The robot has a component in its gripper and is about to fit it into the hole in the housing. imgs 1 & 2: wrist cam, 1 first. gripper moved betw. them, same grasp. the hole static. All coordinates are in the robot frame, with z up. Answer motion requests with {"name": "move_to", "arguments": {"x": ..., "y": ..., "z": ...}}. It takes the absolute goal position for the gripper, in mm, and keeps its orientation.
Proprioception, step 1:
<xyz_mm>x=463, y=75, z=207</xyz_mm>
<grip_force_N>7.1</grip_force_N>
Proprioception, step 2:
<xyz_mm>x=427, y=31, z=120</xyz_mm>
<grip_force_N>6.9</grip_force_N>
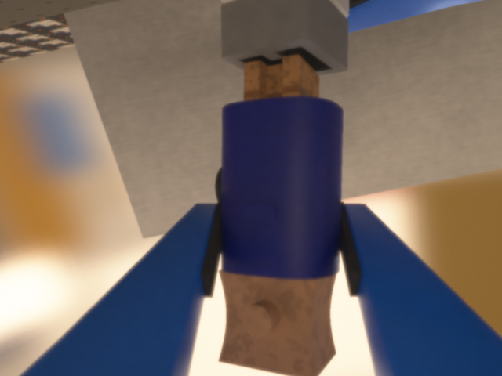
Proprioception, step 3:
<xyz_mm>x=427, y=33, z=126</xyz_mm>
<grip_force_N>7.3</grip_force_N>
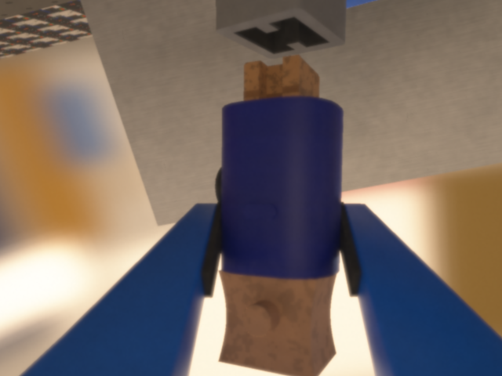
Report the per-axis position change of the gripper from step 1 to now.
x=-36, y=-42, z=-81
